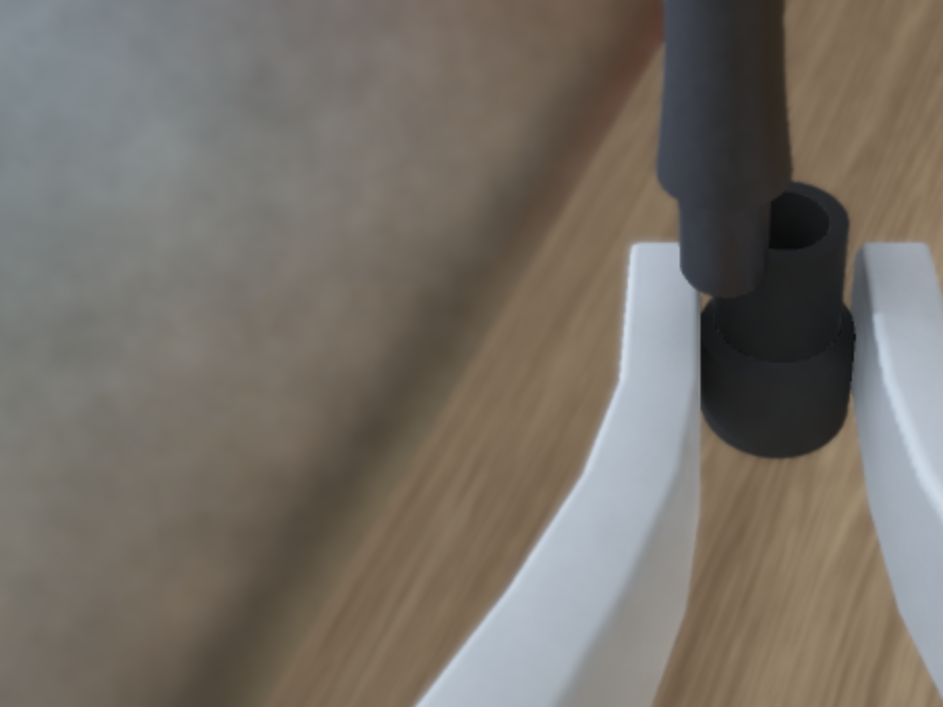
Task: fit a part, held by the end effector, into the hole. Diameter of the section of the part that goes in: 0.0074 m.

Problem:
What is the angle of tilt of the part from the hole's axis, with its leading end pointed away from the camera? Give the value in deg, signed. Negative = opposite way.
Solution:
1

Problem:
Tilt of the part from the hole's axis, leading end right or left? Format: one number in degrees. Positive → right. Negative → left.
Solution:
1

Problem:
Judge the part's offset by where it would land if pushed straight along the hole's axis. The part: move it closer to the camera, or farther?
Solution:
Farther

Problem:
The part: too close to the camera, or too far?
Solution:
Too close
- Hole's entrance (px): (782,218)
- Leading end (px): (724,270)
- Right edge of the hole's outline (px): (829,220)
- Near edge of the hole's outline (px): (782,249)
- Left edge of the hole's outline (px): (735,217)
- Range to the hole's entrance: 9.6 cm

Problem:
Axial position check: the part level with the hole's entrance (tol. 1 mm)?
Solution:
Yes
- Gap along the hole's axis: 0.2 mm
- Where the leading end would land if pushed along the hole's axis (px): (724,272)
